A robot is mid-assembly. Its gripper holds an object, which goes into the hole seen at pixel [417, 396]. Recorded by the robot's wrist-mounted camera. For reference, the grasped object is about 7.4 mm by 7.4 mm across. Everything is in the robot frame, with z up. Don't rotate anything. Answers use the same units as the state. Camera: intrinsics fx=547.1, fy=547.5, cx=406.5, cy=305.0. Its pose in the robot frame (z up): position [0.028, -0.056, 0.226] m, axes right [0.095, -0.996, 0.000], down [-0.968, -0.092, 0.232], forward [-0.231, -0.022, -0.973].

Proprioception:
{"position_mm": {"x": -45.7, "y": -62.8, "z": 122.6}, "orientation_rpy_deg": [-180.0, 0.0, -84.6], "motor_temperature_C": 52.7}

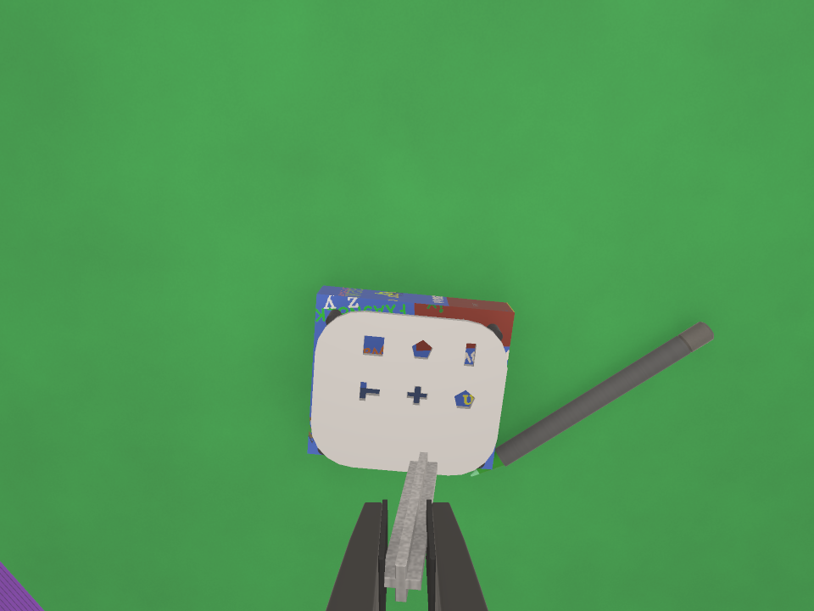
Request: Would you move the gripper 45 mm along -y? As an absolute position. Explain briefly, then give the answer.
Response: Now at {"x": -45.7, "y": -62.8, "z": 122.6}
Move by {"x": 0.0, "y": -45.0, "z": 0.0}
x: -45.7 + 0.0 = -45.7
y: -62.8 - 45.0 = -107.8
z: 122.6 + 0.0 = 122.6
Final answer: {"x": -45.7, "y": -107.8, "z": 122.6}
